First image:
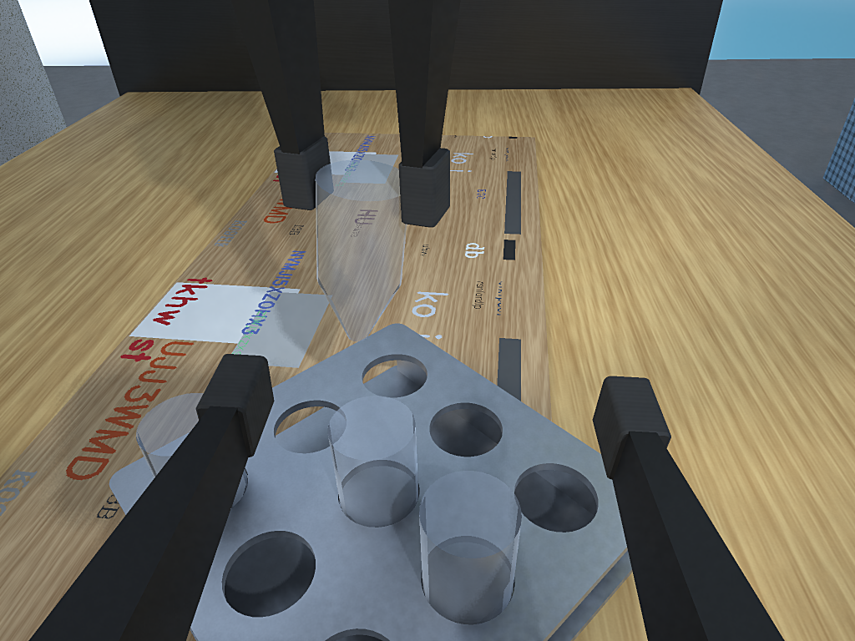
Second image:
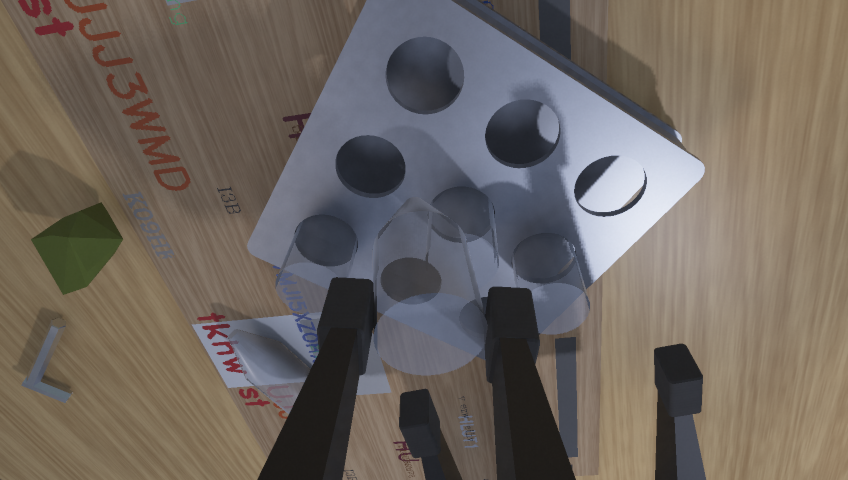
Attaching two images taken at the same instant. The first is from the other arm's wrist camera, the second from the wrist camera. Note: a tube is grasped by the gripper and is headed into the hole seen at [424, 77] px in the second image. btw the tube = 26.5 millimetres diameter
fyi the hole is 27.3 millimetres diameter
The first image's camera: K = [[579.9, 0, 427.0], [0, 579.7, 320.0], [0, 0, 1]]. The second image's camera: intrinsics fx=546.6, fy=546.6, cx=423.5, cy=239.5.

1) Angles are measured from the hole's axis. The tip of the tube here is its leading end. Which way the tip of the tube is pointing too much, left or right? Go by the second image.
It points too much to the left.

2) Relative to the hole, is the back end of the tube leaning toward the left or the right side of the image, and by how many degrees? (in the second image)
Toward the right side, 7 degrees

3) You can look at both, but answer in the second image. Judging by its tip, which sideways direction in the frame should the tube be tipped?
Right

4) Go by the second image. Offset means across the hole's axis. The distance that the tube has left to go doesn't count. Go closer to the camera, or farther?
Closer.

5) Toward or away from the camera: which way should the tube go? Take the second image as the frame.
Toward the camera
